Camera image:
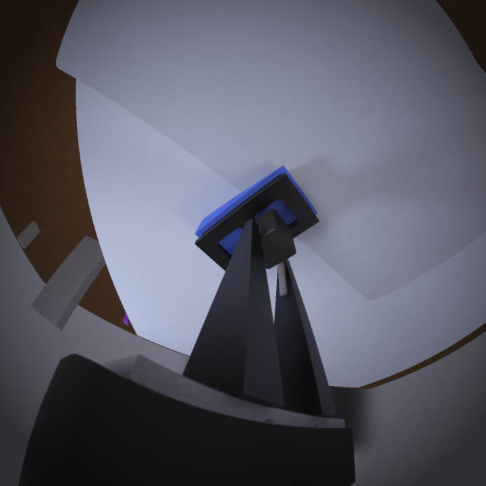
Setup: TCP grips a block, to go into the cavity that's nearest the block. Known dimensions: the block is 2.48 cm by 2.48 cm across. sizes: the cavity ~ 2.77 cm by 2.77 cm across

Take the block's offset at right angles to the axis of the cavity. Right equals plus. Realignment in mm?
6 mm
